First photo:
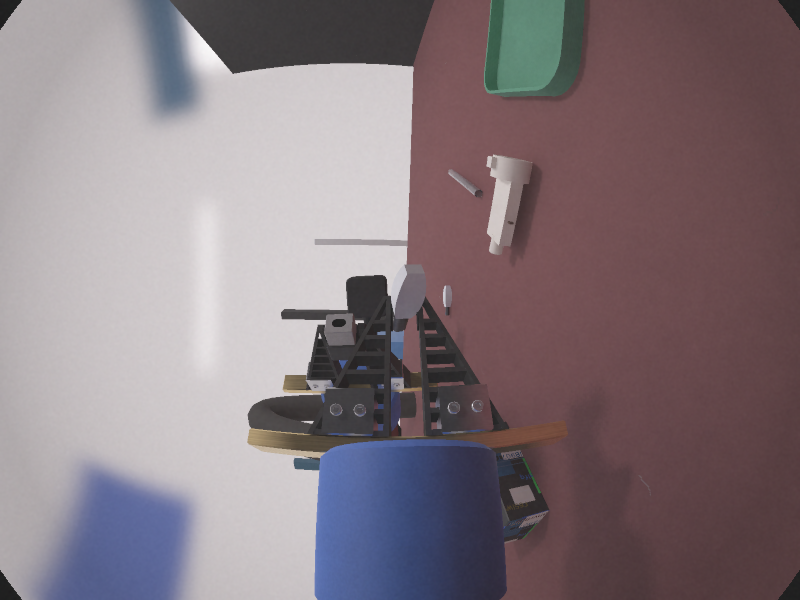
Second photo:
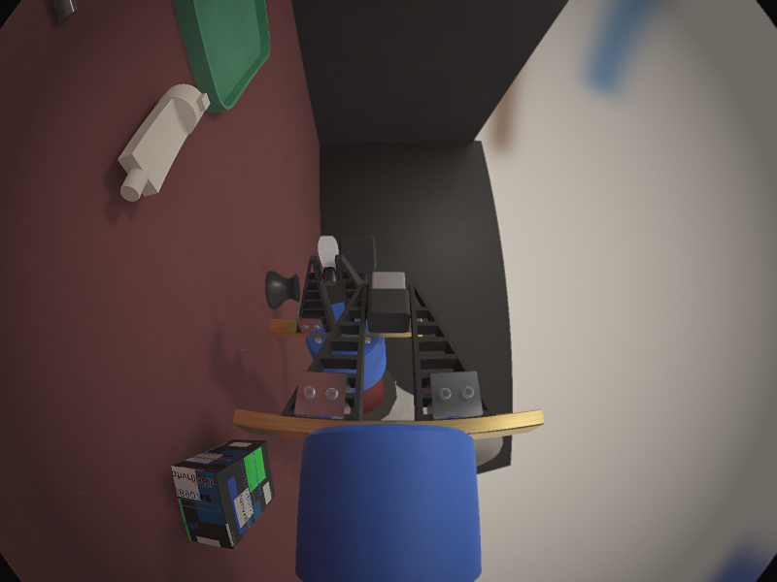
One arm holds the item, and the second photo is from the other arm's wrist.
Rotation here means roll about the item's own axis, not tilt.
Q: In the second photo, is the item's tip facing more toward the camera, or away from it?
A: Toward
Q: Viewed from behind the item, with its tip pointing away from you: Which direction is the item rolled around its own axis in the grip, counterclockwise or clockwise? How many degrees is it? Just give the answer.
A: Counterclockwise, 12°
